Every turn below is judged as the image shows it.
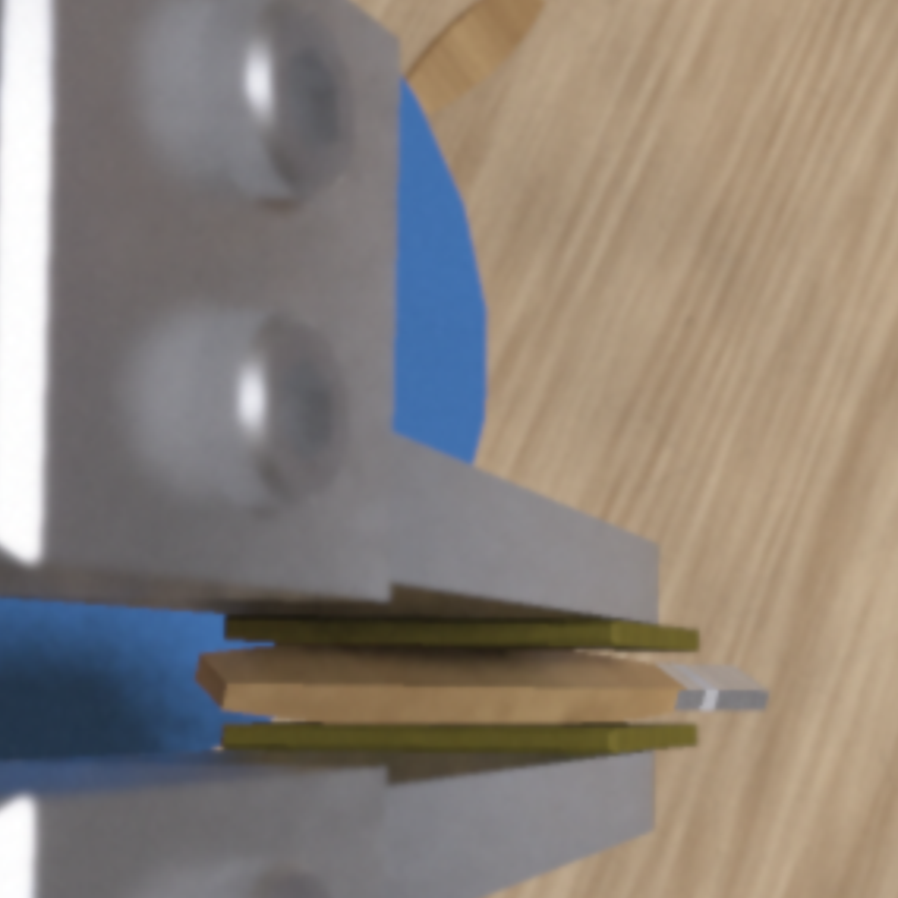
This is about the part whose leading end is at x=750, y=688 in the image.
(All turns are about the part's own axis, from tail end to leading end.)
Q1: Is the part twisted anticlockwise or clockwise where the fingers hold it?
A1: clockwise
